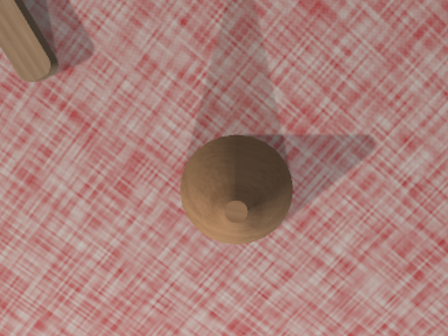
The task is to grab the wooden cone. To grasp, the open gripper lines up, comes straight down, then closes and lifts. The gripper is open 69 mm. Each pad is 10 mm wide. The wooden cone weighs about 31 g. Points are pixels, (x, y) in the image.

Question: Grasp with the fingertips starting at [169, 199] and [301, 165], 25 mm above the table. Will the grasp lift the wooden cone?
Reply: No.
